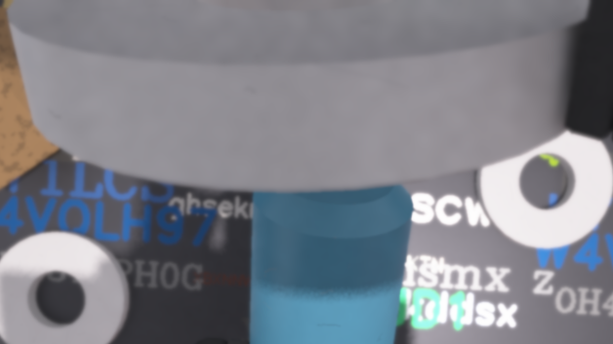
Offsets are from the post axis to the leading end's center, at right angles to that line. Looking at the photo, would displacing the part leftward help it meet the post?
No

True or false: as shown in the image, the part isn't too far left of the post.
False

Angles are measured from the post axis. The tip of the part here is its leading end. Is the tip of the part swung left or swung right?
It's swung right.

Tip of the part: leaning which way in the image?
Right

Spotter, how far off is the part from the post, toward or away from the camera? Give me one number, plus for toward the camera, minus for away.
+8.2 mm

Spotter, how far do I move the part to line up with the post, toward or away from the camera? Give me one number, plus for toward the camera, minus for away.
-8.2 mm

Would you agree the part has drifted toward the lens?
Yes
